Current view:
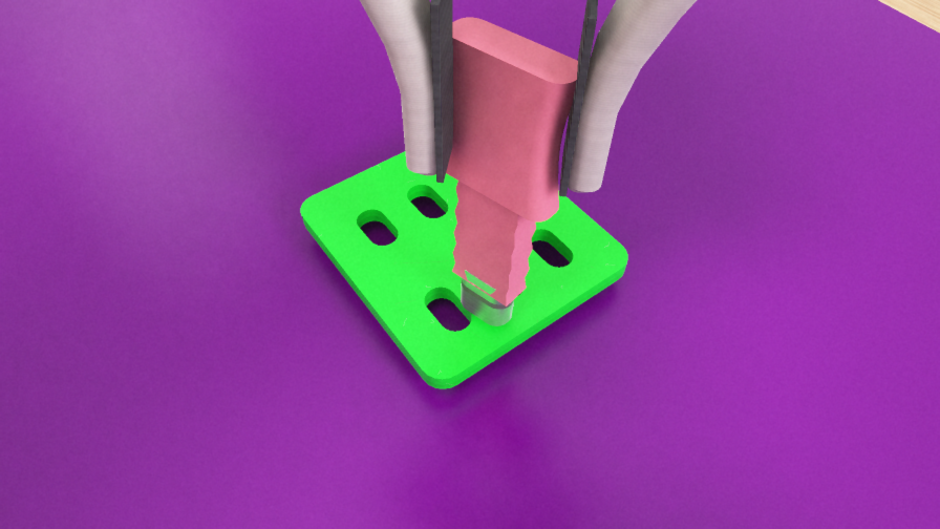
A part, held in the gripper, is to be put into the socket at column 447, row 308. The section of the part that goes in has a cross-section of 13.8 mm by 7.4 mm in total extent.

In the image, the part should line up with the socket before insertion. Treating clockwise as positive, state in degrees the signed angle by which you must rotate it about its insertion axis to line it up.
+14.1°
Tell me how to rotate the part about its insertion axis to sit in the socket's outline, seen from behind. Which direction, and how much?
Clockwise, 14.1 degrees
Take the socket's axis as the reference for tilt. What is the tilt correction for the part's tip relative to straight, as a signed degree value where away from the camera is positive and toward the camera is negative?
+4.9°
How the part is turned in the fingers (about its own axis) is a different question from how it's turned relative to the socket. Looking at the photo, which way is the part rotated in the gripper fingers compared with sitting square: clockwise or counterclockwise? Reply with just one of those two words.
clockwise
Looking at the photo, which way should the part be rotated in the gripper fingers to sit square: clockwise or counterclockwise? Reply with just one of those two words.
counterclockwise
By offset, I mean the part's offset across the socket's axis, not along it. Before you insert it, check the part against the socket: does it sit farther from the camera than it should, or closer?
Closer
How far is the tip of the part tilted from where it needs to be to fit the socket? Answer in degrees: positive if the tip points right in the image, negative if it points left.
-3.3°
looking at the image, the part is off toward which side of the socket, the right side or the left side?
the right side
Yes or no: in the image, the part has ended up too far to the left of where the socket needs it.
No
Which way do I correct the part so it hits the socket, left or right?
left
